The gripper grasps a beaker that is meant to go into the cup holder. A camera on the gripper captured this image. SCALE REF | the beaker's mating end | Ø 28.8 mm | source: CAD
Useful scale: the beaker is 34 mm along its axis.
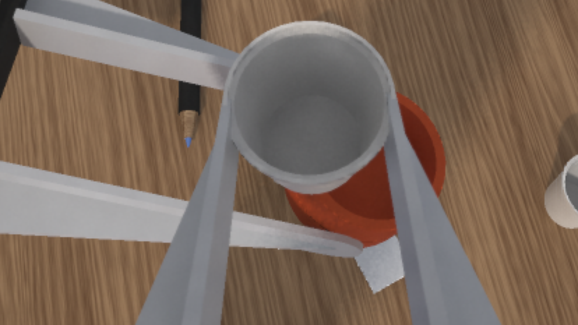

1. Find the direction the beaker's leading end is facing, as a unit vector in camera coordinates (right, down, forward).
[0.02, 0.41, 0.91]

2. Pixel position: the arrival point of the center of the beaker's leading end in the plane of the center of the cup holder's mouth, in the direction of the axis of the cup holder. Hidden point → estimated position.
[299, 158]

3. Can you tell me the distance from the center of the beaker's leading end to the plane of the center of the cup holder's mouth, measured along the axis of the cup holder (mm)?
14.8 mm

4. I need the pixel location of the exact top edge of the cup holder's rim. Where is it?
[373, 94]

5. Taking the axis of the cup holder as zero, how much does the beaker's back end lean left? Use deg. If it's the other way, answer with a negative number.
+15

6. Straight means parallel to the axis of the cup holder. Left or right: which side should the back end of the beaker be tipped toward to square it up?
Right

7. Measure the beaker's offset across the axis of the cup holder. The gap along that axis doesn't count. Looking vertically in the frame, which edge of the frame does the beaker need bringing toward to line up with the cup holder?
The top edge

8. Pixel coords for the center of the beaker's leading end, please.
[311, 142]

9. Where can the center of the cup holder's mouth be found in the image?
[375, 155]

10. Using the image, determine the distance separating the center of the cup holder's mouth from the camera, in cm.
25.4 cm

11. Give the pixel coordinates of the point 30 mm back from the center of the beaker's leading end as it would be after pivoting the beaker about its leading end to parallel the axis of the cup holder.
[341, 104]

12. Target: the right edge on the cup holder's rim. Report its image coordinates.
[436, 159]

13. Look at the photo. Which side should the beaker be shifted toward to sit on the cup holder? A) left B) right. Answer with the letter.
B
